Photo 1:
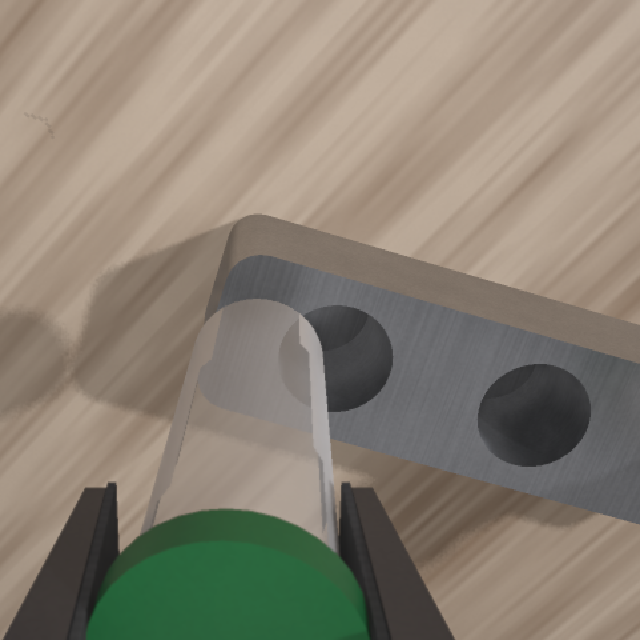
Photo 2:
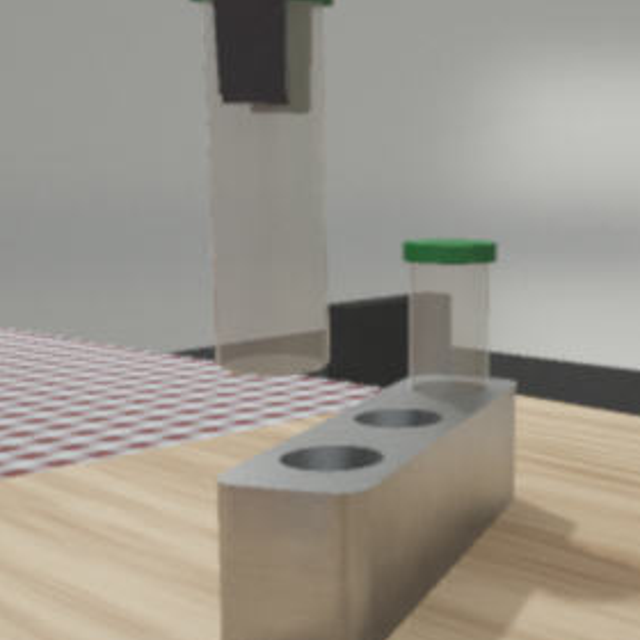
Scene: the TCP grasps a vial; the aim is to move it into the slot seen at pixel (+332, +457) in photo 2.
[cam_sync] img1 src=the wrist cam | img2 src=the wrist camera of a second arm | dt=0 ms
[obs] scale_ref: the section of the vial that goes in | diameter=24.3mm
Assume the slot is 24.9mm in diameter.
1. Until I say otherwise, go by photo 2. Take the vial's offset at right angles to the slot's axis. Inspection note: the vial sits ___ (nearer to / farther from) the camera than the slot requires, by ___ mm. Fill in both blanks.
Nearer to, 15.7 mm
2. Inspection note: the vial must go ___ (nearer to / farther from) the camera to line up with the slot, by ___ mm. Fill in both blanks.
Farther from, 15.7 mm
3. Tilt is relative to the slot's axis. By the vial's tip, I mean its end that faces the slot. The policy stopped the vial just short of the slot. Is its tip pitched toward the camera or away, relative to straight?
Its tip is pitched away from the camera.
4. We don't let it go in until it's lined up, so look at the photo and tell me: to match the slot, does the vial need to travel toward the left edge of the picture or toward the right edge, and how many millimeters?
Toward the right edge, 12.8 mm
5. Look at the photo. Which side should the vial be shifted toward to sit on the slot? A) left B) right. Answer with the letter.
B
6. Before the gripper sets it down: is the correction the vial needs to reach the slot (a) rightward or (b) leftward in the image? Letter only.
a
